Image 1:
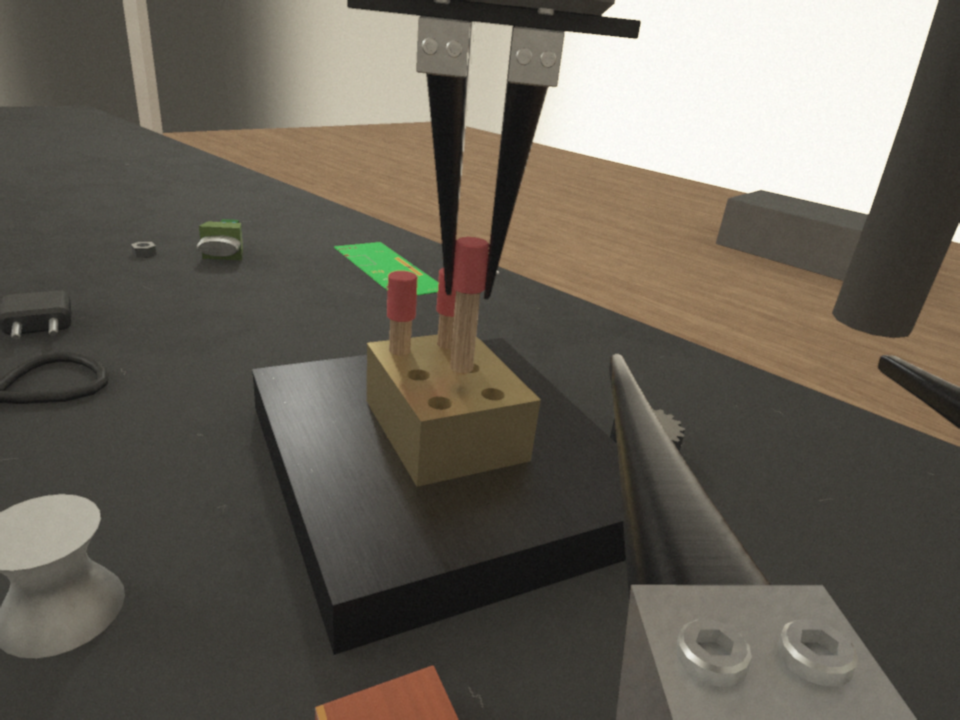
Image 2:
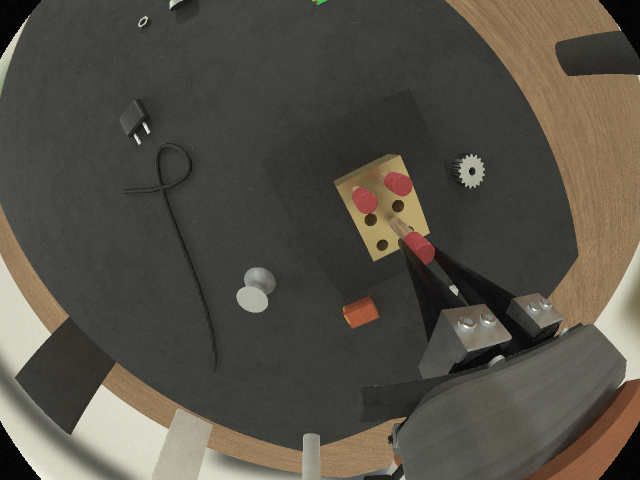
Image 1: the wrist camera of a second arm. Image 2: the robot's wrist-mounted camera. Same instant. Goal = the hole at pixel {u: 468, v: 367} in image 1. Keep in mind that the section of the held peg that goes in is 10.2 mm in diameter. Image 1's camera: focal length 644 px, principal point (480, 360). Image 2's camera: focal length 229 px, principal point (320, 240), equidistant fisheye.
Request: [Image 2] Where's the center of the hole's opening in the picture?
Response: (398, 206)

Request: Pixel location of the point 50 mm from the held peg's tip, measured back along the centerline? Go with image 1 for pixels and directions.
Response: (470, 264)

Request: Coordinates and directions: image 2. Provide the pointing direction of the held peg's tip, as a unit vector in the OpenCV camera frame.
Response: [0.01, -0.37, 0.93]

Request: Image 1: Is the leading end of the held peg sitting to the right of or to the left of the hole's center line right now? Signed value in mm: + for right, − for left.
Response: -3.2

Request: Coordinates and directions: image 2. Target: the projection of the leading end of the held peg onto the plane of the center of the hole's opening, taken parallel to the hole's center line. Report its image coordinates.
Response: (393, 220)

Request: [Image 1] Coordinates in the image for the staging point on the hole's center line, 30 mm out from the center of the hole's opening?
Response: (474, 308)

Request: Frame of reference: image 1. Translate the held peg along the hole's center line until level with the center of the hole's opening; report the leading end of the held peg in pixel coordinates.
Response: (460, 379)

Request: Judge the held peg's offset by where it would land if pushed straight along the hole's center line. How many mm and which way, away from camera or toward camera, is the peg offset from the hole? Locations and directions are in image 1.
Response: 12.1 mm toward the camera.

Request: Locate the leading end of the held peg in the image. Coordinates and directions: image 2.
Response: (394, 222)

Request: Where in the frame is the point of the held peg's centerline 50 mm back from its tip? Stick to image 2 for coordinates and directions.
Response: (418, 247)

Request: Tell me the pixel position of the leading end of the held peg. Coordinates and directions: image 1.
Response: (461, 371)

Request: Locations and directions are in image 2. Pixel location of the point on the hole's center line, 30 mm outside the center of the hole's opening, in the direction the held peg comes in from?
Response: (412, 216)

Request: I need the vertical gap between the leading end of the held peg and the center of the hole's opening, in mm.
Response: 4.4 mm
